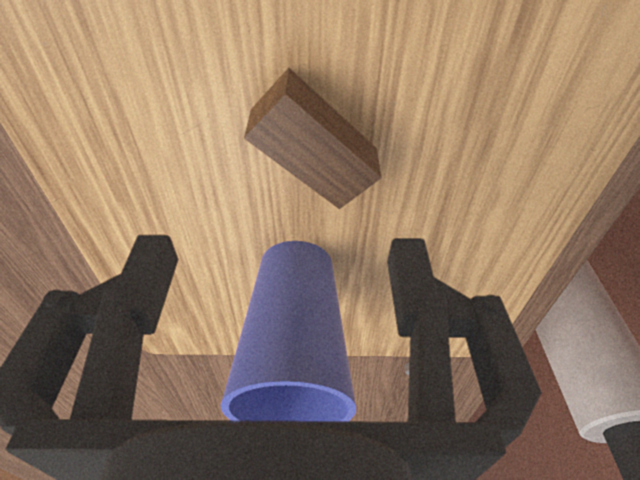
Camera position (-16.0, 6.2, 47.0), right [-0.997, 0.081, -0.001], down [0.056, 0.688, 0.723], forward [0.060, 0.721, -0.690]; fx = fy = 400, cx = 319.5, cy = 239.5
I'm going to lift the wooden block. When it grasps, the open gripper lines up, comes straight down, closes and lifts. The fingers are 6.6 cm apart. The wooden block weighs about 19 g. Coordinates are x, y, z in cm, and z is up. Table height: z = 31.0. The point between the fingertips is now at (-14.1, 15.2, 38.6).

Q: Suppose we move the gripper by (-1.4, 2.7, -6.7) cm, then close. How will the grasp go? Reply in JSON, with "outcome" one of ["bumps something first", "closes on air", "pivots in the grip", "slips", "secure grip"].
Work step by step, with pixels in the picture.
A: Open fingertips: (259, 180) and (399, 182)
Their height above the table: 1.0 cm
Way in: clear.
The fingers overlap it by 1.3 cm from their tips.
They meet a corner or a slope.
That's too steep for friction to hold.
Answer: {"outcome": "slips"}
